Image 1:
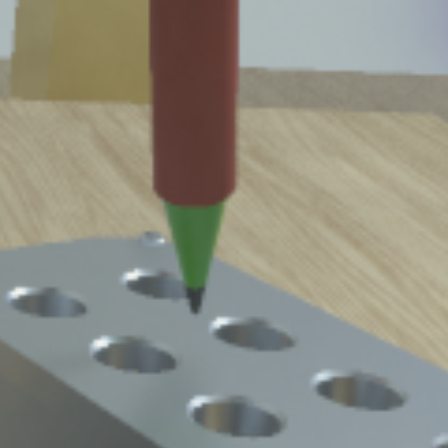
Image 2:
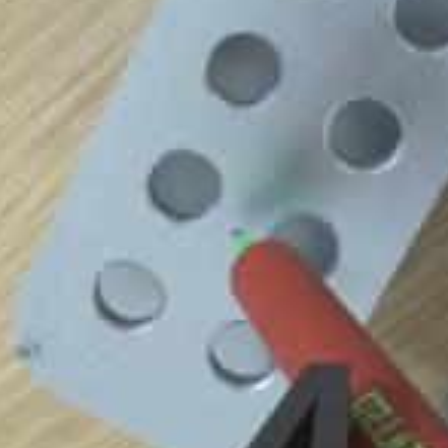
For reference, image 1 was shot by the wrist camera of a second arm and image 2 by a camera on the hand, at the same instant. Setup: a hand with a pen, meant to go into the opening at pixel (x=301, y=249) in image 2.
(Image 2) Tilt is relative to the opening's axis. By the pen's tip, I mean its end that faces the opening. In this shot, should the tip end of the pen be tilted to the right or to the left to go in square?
It should be tilted to the right.
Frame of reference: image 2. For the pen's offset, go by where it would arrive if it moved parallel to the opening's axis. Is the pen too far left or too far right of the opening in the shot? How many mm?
Left, 10.3 mm
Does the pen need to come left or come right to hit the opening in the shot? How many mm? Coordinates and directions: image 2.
Right, 10.3 mm
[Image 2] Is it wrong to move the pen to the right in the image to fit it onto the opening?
No
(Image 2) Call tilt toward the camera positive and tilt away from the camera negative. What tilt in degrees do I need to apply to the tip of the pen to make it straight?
+5°
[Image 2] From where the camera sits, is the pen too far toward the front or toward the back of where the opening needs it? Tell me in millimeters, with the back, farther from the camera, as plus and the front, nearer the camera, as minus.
-1.3 mm
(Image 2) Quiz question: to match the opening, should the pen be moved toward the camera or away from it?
Away from it
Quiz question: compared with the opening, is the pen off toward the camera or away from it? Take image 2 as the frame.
Toward it
